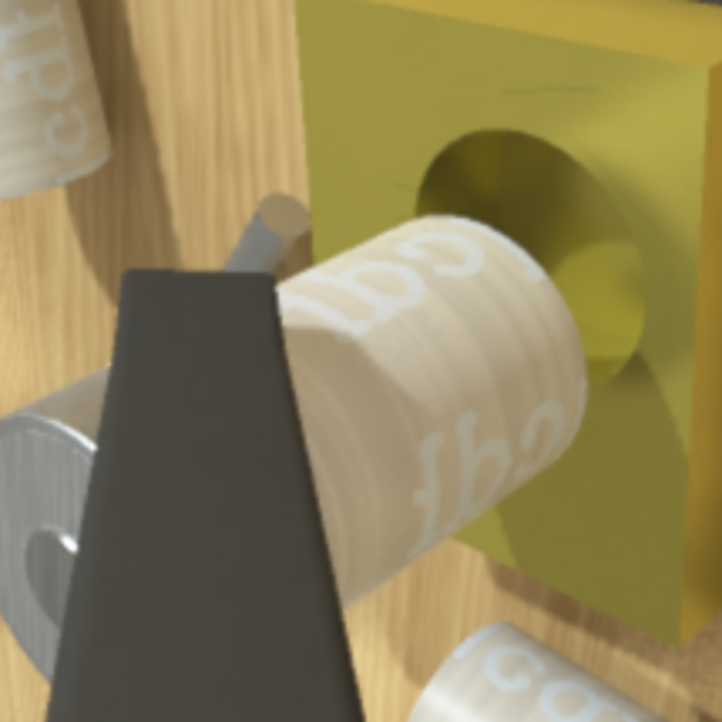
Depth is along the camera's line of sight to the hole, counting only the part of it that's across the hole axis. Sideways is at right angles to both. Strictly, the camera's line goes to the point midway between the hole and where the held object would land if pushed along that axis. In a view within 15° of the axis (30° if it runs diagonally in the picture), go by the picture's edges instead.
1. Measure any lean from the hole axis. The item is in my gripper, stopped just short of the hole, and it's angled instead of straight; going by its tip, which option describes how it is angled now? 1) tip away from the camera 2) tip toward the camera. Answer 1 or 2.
1
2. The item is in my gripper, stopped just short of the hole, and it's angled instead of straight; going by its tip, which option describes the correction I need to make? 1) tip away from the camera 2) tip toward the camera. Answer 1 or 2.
2
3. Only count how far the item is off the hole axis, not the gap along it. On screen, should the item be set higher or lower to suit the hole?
higher
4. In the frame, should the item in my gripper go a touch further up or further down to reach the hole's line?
up
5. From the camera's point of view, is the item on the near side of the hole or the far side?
The far side.
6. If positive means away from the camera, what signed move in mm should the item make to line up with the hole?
-3 mm
